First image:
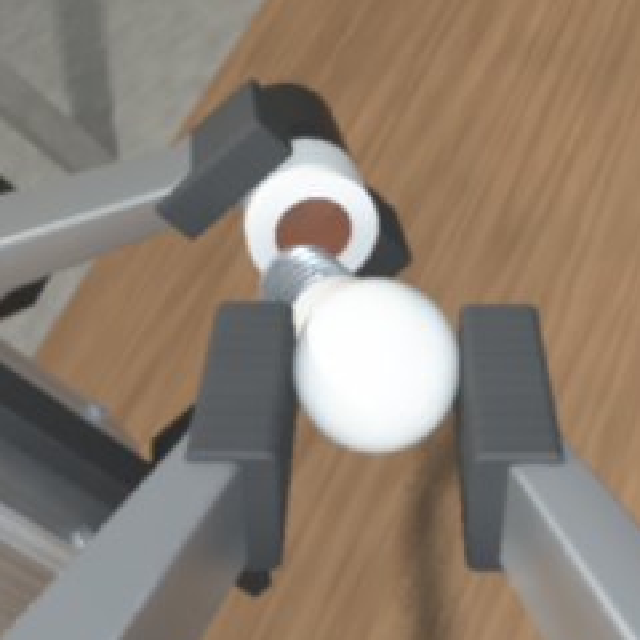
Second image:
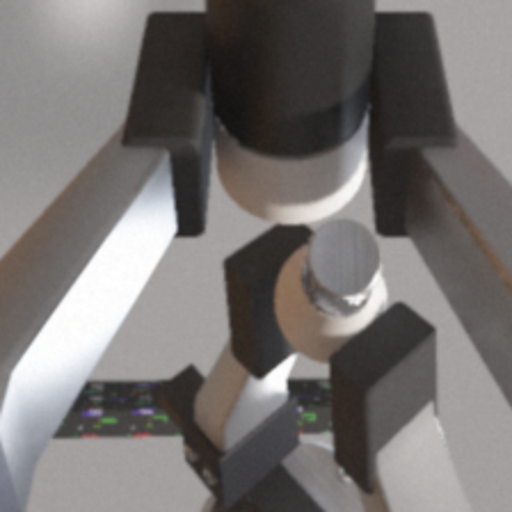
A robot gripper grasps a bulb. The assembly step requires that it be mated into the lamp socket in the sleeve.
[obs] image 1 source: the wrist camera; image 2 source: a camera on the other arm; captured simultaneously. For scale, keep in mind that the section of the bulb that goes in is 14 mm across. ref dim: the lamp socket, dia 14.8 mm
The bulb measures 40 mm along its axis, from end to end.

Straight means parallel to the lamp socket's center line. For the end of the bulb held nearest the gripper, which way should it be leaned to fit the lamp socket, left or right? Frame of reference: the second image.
right
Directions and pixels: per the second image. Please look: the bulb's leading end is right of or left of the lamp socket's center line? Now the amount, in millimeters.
right, 9.8 mm
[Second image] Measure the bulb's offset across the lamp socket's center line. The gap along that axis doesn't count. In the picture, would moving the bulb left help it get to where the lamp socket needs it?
Yes
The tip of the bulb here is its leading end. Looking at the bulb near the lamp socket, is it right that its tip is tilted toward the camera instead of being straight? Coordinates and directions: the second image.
Yes
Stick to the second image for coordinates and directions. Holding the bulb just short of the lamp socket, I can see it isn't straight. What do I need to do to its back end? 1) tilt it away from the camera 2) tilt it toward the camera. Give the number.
2
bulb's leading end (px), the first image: x=297, y=284
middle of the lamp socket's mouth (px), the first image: x=313, y=232
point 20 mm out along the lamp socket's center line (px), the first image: x=332, y=291
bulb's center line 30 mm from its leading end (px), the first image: x=381, y=368
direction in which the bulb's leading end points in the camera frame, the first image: [-0.46, -0.19, 0.87]
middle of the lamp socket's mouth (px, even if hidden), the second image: x=290, y=156
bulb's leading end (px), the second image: x=345, y=256
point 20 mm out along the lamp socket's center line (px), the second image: x=290, y=229
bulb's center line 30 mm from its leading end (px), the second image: x=330, y=301
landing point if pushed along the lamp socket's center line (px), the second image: x=350, y=158
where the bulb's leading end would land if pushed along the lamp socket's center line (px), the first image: x=275, y=202
